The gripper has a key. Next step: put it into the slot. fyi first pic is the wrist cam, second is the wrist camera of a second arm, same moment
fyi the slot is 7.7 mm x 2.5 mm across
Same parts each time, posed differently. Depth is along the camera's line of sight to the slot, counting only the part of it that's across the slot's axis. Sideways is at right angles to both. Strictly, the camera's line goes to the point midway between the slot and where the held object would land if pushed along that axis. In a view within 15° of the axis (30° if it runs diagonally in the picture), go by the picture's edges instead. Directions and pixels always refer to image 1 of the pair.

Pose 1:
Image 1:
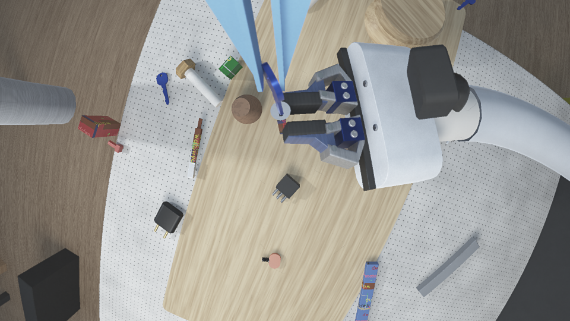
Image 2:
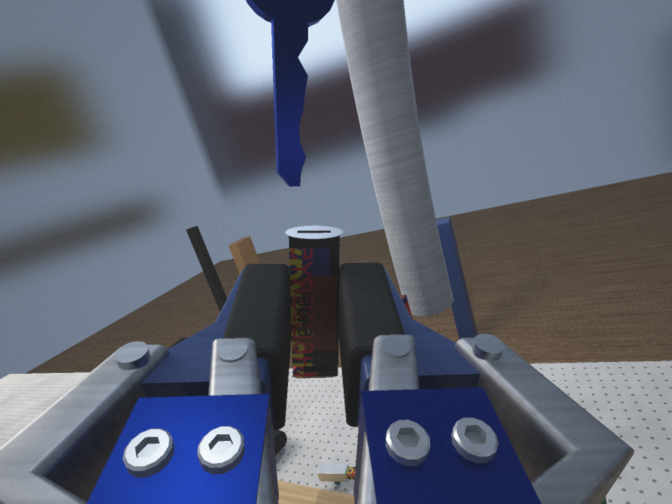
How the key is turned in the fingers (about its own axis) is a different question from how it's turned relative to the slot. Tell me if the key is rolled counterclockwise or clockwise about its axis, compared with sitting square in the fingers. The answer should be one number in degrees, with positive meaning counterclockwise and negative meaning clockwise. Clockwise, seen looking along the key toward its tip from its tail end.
+26
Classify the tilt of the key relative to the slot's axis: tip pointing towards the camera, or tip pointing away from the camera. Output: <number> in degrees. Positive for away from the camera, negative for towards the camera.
0
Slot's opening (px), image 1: x=280, y=110
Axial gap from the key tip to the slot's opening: 10.4 mm

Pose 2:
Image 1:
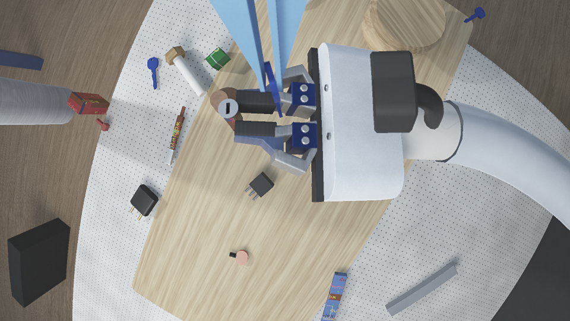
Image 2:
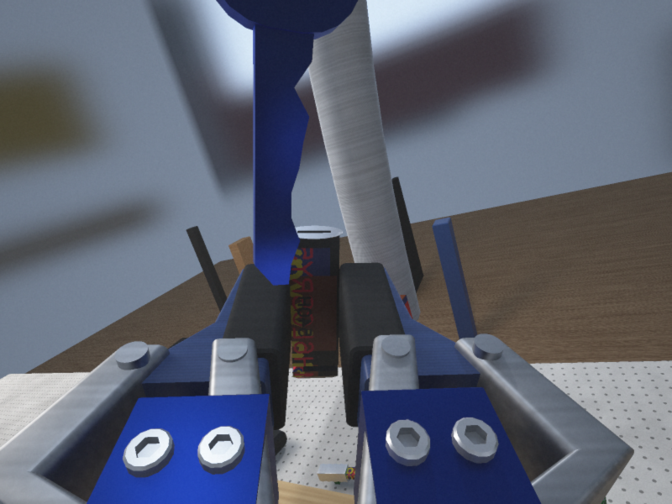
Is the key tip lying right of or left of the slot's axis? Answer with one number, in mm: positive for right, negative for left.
+28.9
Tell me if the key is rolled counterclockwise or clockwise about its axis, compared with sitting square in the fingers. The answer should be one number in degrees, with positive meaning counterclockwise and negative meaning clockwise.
+15
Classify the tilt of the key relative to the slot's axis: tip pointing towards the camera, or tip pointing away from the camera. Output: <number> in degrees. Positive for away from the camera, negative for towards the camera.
-3
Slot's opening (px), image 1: x=227, y=108
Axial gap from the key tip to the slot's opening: 0.2 mm

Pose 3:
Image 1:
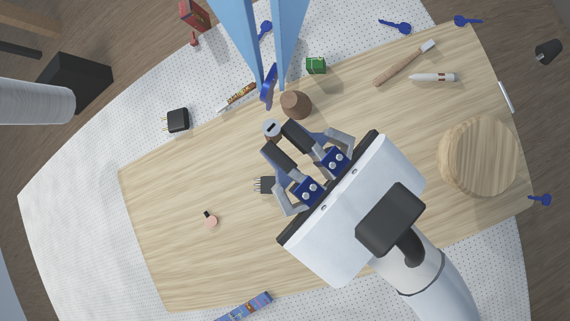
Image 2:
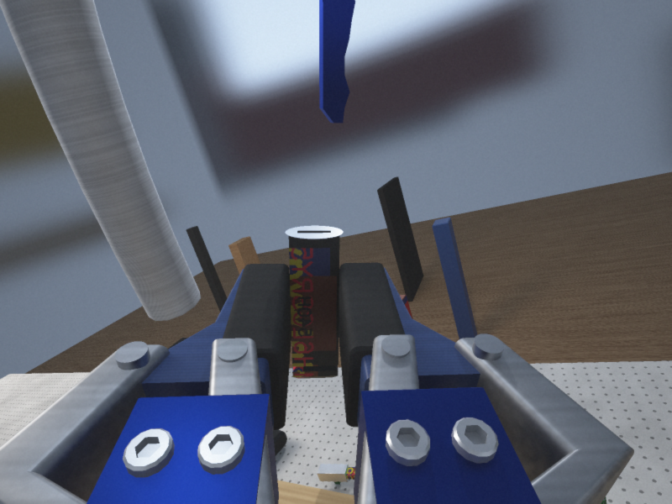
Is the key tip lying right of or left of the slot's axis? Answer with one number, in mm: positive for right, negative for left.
+2.5
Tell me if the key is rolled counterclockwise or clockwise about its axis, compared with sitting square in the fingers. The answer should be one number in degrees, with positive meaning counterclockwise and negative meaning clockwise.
-23
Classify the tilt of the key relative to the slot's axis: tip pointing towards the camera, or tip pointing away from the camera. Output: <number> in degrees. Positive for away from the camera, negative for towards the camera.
+6
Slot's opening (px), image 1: x=271, y=127
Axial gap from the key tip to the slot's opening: 24.1 mm

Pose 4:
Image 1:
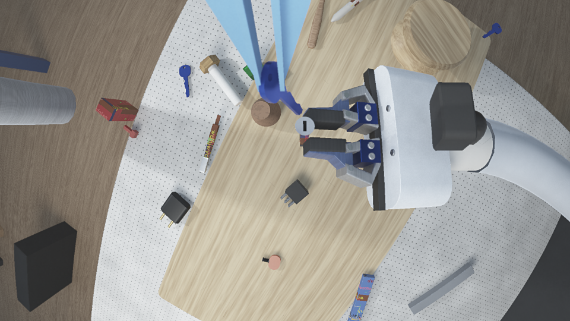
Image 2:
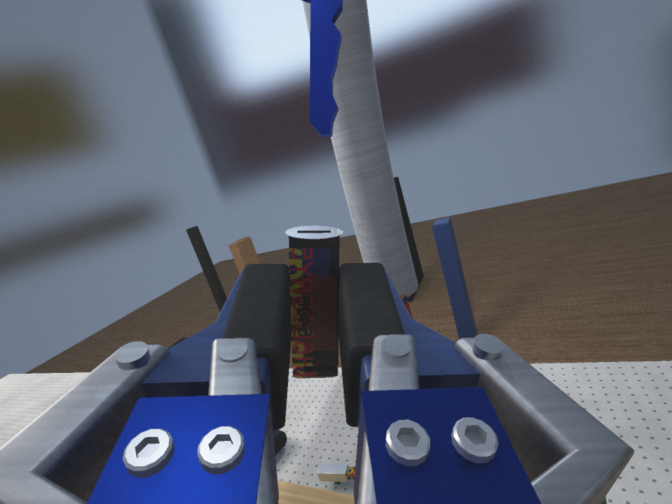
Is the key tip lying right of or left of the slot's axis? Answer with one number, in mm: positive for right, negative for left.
-3.2
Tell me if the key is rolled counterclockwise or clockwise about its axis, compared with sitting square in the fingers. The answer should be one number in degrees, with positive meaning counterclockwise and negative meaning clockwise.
-16
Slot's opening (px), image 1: x=304, y=126
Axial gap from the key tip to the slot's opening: 21.4 mm
